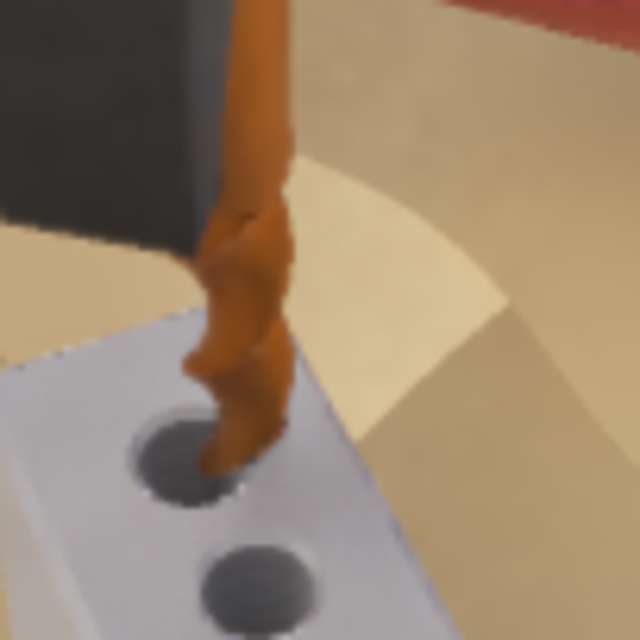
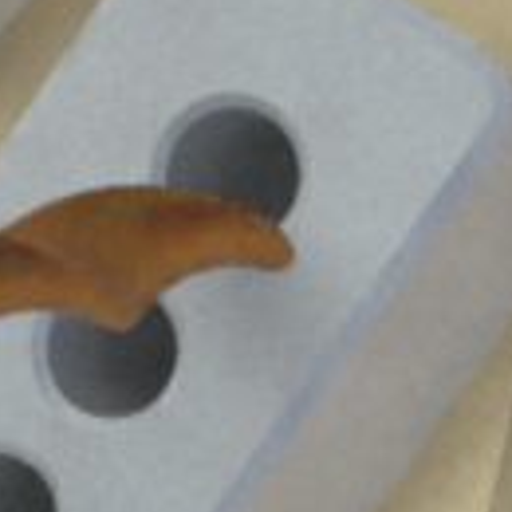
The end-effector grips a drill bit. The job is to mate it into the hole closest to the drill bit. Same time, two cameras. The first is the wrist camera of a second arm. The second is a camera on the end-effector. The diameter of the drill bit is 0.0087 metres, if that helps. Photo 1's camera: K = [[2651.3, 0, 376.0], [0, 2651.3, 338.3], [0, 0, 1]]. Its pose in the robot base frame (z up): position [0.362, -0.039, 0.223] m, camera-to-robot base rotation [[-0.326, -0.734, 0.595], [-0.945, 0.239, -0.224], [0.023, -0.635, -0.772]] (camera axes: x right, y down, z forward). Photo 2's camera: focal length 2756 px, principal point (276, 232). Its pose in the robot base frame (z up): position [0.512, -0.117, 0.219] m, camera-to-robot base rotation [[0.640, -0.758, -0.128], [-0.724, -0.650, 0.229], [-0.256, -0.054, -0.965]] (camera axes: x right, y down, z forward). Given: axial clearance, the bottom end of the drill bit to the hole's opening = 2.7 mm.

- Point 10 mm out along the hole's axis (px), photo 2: (185, 163)
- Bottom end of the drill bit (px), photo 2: (239, 232)
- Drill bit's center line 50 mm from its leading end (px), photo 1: (226, 181)
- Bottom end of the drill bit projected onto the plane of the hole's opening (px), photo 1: (243, 463)
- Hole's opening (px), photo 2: (229, 175)
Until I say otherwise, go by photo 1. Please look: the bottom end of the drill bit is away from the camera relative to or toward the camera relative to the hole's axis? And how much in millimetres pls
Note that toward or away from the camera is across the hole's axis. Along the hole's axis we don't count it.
Toward, 0.9 mm
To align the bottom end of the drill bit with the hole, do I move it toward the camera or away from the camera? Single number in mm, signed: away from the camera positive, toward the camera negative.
0.9
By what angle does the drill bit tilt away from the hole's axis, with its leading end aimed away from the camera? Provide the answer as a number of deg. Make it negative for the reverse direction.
18
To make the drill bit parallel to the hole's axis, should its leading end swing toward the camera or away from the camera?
Toward
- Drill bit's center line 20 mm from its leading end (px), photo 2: (63, 268)
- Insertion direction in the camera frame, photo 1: [-0.02, 0.64, 0.77]
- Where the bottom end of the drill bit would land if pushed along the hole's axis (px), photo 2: (251, 234)
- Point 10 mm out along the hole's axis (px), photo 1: (189, 380)
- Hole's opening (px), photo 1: (193, 456)
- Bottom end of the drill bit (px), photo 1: (242, 443)
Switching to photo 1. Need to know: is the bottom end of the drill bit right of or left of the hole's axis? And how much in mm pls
Right, 4.1 mm
